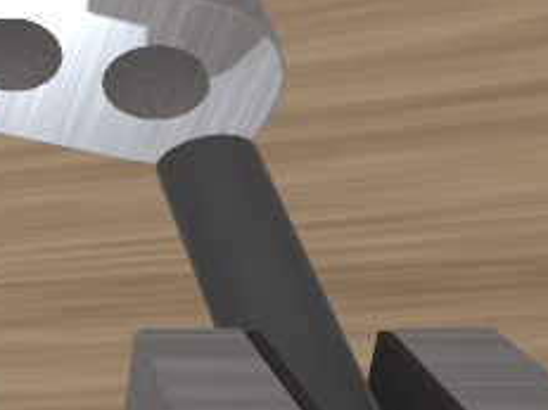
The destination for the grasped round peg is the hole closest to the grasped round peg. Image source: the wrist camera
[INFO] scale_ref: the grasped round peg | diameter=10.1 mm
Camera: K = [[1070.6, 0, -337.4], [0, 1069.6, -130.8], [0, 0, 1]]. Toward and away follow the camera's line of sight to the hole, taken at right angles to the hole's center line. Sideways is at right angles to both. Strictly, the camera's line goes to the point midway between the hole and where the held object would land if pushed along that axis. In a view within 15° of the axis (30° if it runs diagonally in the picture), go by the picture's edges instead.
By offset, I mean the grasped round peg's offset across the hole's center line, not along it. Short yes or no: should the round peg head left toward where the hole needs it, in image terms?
Yes
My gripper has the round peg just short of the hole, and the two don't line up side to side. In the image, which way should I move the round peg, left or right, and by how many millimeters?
Left, 3.2 mm
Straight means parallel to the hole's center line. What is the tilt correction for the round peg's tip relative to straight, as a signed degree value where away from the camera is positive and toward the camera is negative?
+15°
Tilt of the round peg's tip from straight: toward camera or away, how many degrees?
Toward, 15°
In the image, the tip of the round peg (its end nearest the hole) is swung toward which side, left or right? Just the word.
left
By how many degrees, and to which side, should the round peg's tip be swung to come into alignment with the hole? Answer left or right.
8 degrees, right
